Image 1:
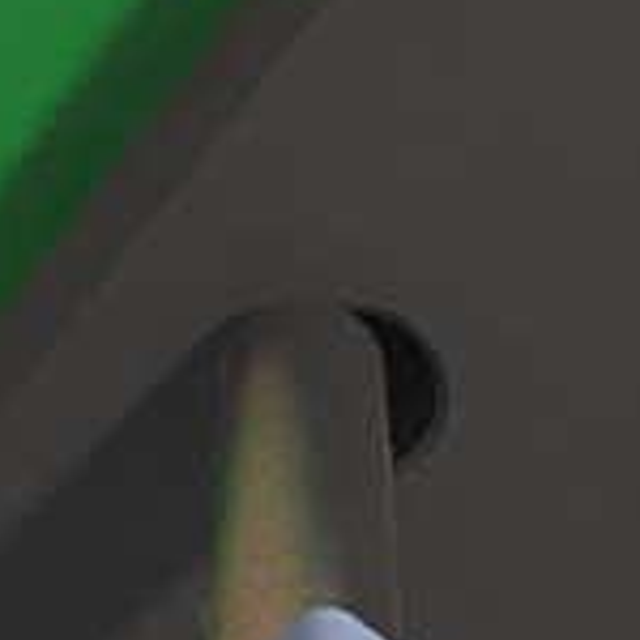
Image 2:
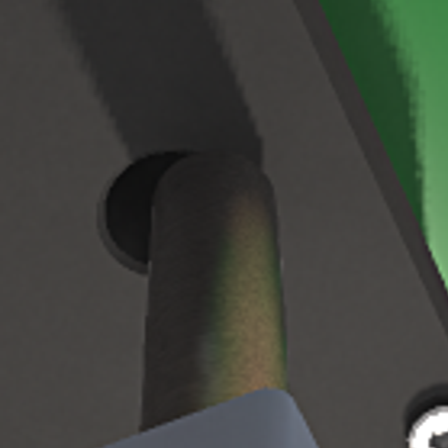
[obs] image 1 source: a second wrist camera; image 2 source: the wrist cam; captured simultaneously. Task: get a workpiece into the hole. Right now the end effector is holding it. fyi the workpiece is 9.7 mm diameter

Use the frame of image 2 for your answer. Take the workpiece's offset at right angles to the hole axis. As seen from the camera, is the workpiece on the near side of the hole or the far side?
near

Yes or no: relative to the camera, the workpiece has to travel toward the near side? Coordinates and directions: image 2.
No

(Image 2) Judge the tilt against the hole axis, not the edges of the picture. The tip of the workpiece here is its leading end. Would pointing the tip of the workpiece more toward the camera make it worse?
No

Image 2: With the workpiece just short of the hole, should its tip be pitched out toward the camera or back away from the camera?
Out toward the camera

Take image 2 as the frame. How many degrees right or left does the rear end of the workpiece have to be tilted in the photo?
7° right.

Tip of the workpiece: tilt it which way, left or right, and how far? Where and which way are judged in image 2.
7° to the left

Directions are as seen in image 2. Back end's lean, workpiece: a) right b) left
b

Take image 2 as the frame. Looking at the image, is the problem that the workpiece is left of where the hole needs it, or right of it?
It's right of it.

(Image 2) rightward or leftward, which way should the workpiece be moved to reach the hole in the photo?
leftward

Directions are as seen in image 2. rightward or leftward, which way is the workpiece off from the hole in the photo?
rightward
